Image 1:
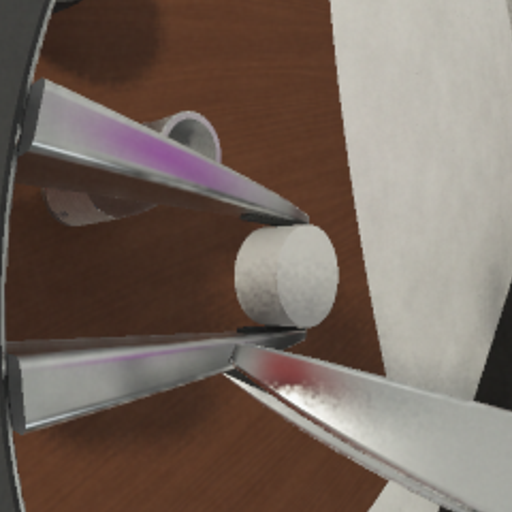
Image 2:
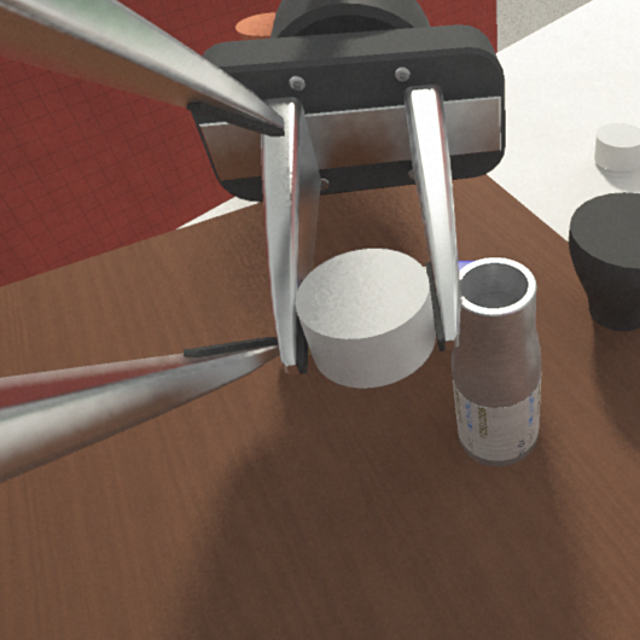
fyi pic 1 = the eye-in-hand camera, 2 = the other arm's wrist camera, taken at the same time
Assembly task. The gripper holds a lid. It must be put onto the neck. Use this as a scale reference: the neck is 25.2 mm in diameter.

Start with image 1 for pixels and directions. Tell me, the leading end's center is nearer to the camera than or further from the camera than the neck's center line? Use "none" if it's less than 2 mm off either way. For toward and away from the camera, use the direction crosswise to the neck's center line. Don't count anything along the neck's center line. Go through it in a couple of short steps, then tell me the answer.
Image 1: leading end at [267, 276], neck at [191, 153]
Image 2: leading end at [375, 340], neck at [494, 284]
Let g be the gap along the axis, d the offset away from image 1's camera, and s the offset downward in image 1
s ≈ 38.7 mm
In image 1 it looks 15.0 mm out along the axis: 0.66 g + 0.74 d - 0.14 s = 15.0
In image 2 it looks -12.7 mm out along the axis: 0.73 g - 0.63 d - 0.25 s = -12.7
Solving: g = 11.1 mm, d = 17.7 mm
So: further
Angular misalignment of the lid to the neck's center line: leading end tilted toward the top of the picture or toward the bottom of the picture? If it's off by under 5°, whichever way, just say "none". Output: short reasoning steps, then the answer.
Leading end at [267, 276]
10 mm back along its center line: [291, 276]
If it were straight, that would be at [291, 275]
The difference has a component of 0.3 px toward the bottom of the picture
At about 3.36 px/mm, that's 0.3 / 3.36 = 0.1 mm
Its rear end leans asin(0.1 / 10) = 1° that way, so its leading end points toward the top of the picture
So: none
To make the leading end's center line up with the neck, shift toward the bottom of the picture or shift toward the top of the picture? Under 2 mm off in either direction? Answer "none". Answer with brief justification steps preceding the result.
Leading end at [267, 276], neck at [191, 153]
Gap along the axis ≈ 11.0 mm
Pushed straight on, it lands at [242, 276]
Its miss has a component of 128.4 px toward the bottom of the picture
Scale that way ≈ 3.32 px/mm
Offset = 128.4 / 3.32 = 38.7 mm
So: up
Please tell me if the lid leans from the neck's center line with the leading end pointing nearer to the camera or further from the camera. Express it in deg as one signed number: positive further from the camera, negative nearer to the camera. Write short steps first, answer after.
If it were straight, the lid would be seen about 48° from end-on
It's seen about 48° from end-on
Its rear end leans 48 - 48 = 0°
So: 0
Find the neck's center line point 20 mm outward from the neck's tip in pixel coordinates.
[239, 142]
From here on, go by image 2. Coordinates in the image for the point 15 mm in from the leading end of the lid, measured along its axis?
[364, 295]
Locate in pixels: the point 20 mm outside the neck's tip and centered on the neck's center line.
[492, 231]
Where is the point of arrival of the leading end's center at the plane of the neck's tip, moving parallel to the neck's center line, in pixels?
[381, 368]
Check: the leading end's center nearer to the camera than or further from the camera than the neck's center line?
nearer
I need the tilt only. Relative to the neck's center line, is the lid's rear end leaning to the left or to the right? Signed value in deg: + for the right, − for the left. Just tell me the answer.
0
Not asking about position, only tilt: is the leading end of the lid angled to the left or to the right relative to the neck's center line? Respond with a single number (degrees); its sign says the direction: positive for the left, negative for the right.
0
